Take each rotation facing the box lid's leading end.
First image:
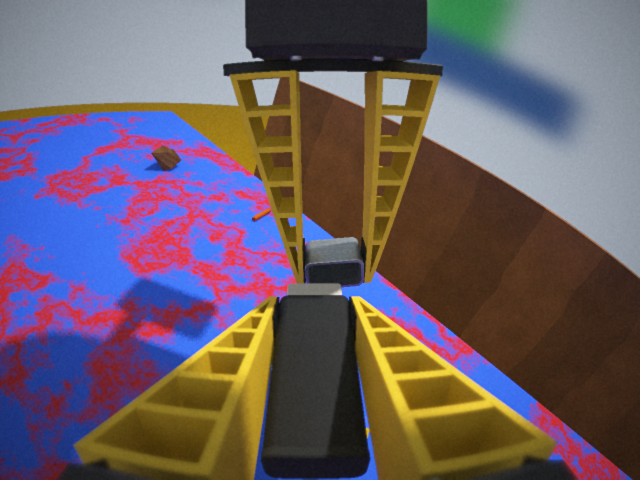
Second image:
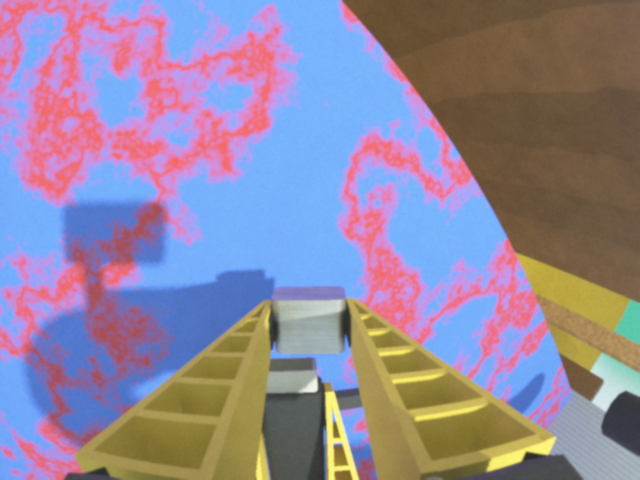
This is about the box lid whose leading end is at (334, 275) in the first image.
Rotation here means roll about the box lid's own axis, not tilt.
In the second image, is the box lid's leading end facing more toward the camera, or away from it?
away
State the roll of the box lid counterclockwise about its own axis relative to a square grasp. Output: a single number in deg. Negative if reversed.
4
